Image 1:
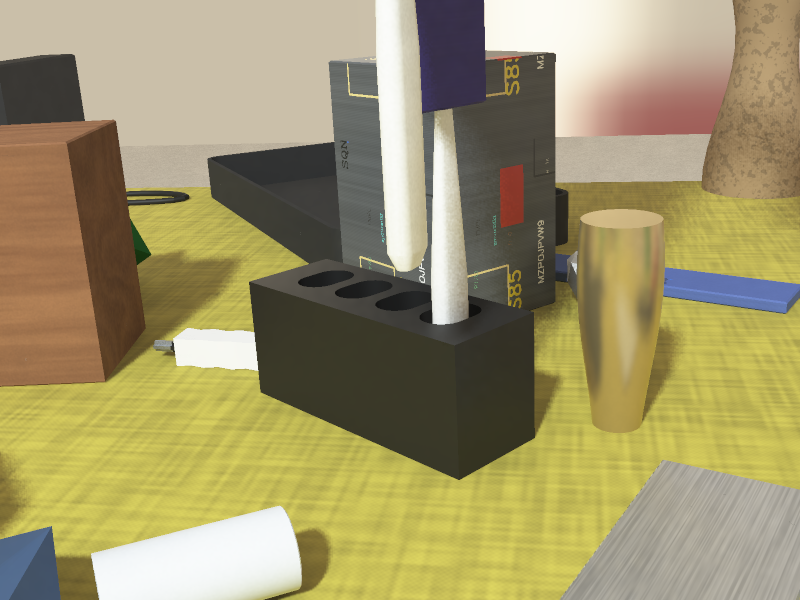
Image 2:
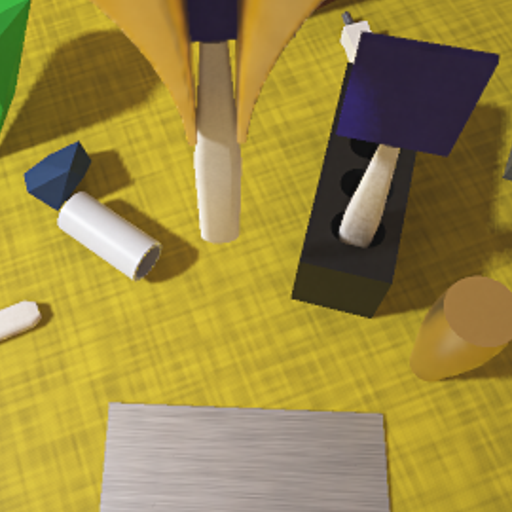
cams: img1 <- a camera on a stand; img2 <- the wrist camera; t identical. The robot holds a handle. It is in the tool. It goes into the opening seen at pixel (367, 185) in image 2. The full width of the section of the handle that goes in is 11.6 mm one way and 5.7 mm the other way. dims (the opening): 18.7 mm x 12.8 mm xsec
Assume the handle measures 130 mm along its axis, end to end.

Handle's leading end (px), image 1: (408, 266)
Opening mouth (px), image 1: (405, 300)
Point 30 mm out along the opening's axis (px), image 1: (400, 196)
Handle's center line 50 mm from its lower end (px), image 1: (396, 22)
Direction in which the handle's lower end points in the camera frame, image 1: [0.05, 0.95, 0.32]
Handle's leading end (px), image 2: (220, 238)
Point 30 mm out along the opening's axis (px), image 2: (384, 139)
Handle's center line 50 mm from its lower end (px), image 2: (217, 150)
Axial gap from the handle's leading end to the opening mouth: 27.9 mm
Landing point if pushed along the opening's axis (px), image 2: (221, 272)
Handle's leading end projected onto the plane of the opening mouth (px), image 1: (414, 387)
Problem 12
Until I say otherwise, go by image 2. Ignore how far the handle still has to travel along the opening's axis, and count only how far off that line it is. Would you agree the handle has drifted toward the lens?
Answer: Yes
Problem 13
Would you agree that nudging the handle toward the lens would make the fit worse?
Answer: Yes
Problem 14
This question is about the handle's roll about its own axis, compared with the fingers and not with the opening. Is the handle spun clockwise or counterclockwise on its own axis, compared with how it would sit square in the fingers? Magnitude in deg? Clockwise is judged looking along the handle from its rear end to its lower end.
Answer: 0°
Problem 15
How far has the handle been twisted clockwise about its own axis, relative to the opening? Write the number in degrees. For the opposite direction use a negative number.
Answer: -17
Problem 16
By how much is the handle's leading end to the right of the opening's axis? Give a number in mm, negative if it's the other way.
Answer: -43.2
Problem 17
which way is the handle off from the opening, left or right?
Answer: left
